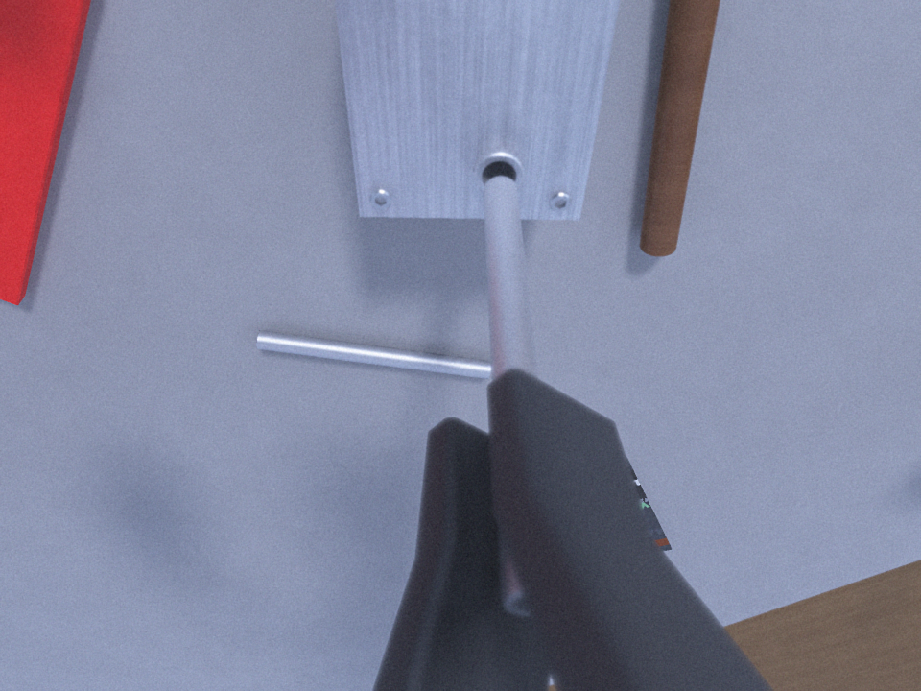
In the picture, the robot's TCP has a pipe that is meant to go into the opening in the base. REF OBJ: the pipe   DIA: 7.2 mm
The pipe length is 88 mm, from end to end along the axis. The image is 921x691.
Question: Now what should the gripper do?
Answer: It's lined up and straight, so push it straight in.
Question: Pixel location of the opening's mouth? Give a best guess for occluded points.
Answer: (499, 176)
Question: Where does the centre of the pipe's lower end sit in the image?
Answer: (500, 191)
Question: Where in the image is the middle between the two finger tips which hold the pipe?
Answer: (520, 430)
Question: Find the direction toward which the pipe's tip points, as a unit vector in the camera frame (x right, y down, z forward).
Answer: [0.00, -0.72, 0.69]
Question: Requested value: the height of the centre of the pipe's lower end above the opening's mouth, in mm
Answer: 5.7
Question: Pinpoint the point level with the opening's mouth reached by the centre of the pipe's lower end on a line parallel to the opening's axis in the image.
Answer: (499, 176)
